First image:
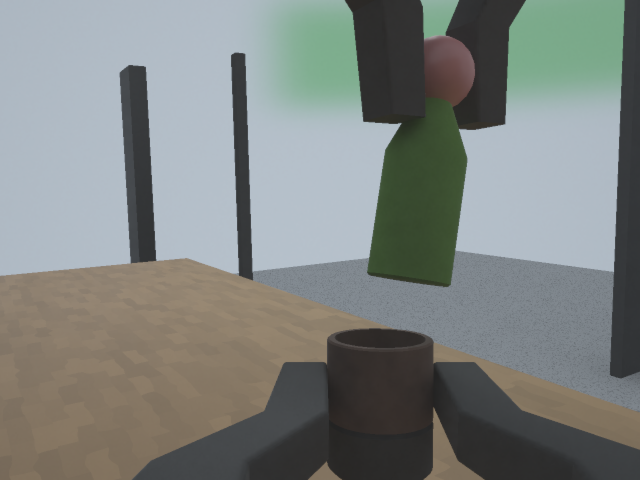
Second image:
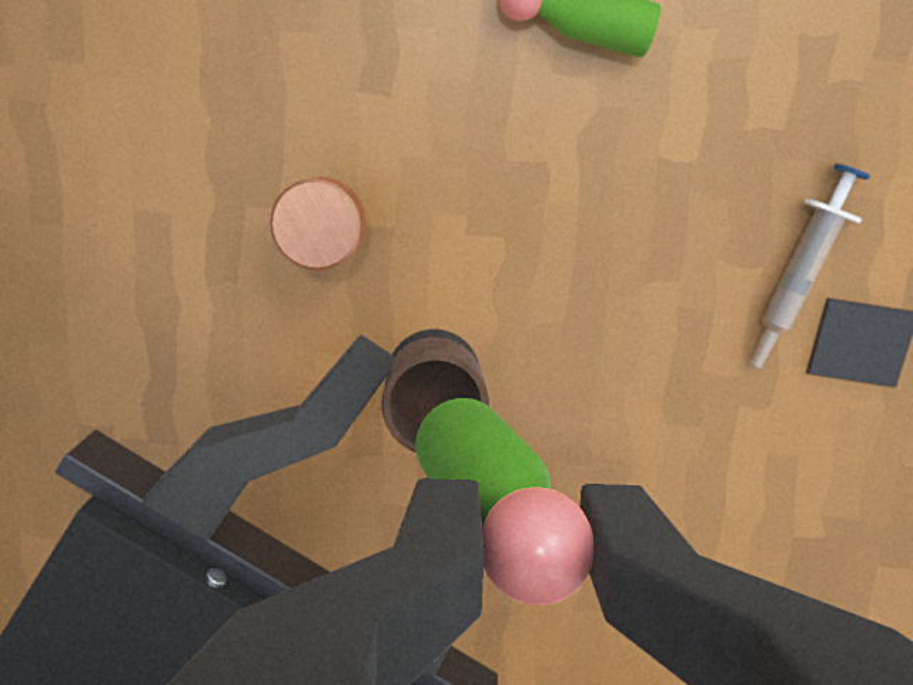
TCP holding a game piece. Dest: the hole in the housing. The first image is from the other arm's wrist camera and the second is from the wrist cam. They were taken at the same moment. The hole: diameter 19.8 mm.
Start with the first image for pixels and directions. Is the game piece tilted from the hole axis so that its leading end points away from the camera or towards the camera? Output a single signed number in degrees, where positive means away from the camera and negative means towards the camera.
-7
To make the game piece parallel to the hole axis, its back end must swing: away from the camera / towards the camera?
towards
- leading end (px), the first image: x=407, y=280
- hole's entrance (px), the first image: x=379, y=337
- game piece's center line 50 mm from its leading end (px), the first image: x=439, y=59
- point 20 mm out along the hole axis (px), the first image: x=380, y=246
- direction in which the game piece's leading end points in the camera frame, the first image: [-0.15, 0.98, -0.08]
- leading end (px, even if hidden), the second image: x=459, y=441
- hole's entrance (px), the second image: x=435, y=405
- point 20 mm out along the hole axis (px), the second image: x=437, y=435
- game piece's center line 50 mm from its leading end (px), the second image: x=544, y=556
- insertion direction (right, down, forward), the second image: [-0.04, -0.20, 0.98]
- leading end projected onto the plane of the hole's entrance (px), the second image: x=457, y=422
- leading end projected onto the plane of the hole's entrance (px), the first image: x=407, y=338
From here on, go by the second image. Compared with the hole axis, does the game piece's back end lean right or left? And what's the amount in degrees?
right, 11°
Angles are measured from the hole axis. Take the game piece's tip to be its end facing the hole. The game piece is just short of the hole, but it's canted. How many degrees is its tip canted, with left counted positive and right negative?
+11°
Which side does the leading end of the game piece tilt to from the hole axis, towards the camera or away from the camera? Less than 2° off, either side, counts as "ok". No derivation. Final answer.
ok
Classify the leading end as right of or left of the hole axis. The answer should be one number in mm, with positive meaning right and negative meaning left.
4.2
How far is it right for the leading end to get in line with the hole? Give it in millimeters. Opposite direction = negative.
-4.2
